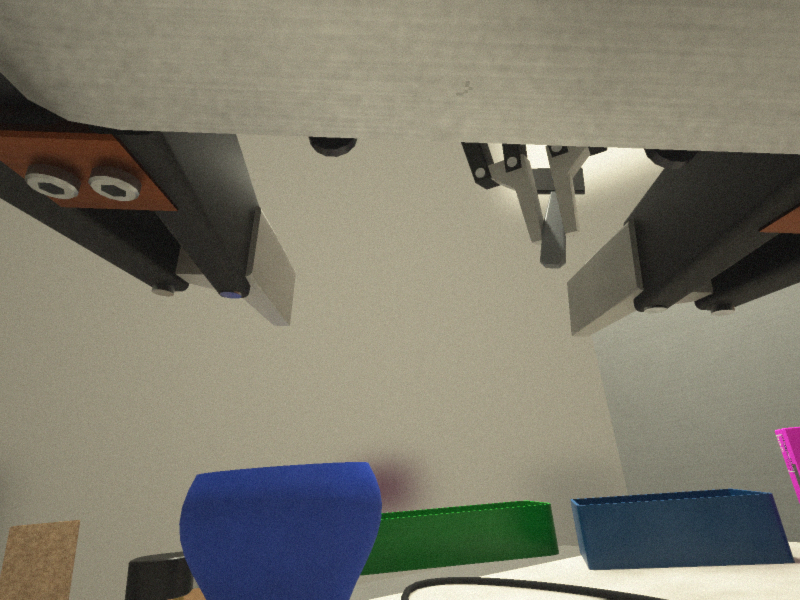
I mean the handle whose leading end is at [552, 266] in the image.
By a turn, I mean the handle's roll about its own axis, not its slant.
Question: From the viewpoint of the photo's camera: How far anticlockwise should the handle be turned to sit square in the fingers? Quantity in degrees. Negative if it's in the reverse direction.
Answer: 18
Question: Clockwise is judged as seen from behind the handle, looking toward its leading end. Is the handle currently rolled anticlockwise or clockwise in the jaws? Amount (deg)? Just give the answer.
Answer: Anticlockwise, 18°
